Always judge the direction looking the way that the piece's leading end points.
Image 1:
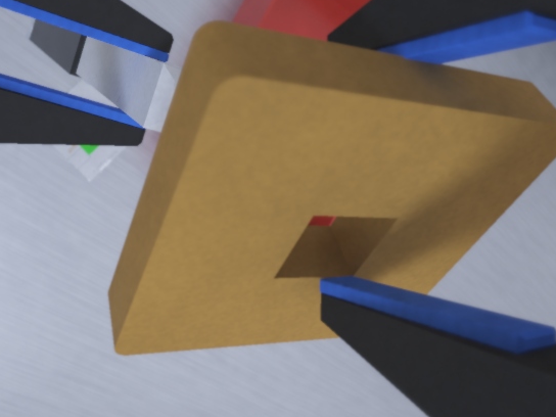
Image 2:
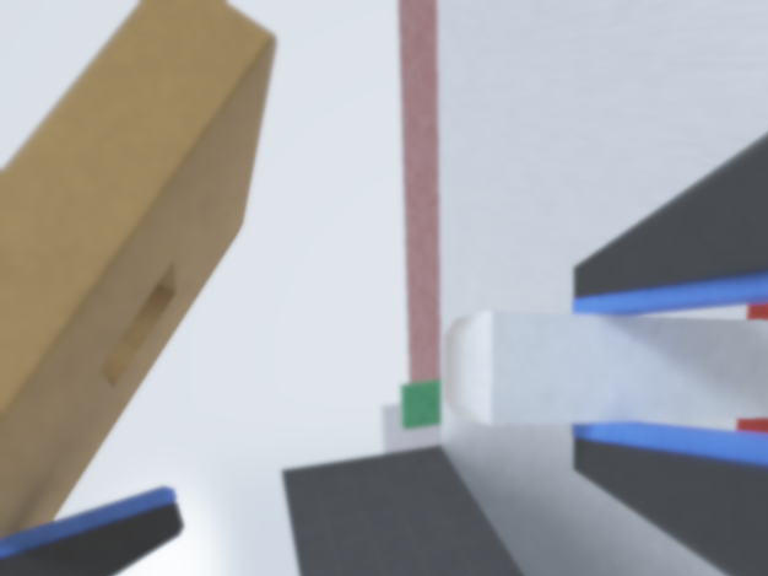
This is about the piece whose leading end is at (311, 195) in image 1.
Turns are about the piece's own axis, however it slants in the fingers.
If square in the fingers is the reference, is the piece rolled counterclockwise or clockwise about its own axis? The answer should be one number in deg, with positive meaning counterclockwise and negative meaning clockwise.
-3
